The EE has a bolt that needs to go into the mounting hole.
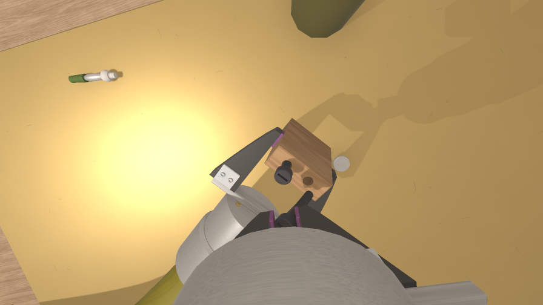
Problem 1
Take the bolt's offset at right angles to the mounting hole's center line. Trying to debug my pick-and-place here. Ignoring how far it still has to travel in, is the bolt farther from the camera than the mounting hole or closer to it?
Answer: Farther
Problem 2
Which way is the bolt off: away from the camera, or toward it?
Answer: away
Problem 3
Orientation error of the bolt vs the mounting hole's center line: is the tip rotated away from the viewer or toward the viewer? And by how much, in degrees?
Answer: away, 8 degrees
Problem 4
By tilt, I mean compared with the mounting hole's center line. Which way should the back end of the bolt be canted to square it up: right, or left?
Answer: It should be canted right.
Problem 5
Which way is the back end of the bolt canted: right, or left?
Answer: It's canted left.
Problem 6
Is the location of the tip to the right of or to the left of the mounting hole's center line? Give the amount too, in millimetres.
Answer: right, 1.9 mm
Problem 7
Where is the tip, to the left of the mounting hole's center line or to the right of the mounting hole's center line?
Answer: right
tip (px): (309, 194)
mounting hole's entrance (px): (308, 181)
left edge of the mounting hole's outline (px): (302, 180)
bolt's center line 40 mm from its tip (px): (286, 223)
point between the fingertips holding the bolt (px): (285, 216)
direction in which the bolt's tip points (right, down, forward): [0.44, -0.24, 0.86]
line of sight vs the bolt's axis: 30 degrees
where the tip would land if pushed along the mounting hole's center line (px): (310, 185)
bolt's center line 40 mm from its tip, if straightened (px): (304, 237)
